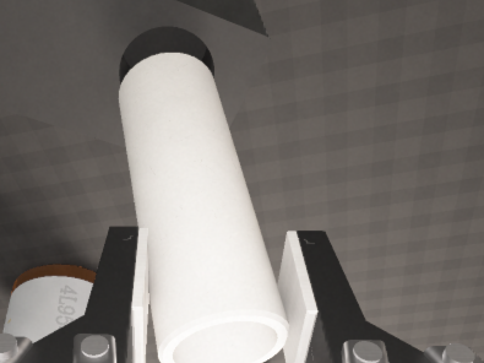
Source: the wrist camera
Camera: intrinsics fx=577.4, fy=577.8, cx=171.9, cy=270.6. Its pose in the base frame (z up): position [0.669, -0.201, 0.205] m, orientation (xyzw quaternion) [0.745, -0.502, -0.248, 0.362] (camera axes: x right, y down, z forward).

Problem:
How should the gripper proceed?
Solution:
Tilt the gripped tube's rear end 5° left and 11° towards the camera, pivoting on its tip. Shift the gripped tube 1 mm towards the camera. Then guide it straight in.
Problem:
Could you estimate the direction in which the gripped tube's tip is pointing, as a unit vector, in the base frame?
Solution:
[-0.01, 0.17, -0.99]
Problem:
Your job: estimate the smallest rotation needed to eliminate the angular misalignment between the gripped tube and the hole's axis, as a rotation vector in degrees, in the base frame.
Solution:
[-10, 8, 1]
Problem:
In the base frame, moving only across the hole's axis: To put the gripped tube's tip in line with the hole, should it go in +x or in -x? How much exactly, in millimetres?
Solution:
+x, 2 mm
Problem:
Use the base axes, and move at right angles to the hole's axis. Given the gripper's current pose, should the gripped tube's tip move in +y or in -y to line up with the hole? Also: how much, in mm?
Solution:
0 mm
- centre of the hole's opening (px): (166, 74)
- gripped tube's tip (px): (167, 95)
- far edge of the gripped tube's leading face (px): (169, 132)
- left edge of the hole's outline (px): (119, 78)
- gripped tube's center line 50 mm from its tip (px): (197, 225)
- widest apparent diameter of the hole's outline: 95 px
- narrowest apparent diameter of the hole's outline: 90 px
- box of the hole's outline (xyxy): [119, 26, 214, 117]
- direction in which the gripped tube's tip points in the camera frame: [-0.15, -0.81, 0.56]
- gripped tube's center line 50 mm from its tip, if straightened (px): (175, 199)
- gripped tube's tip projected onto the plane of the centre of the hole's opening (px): (165, 79)
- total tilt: 12°
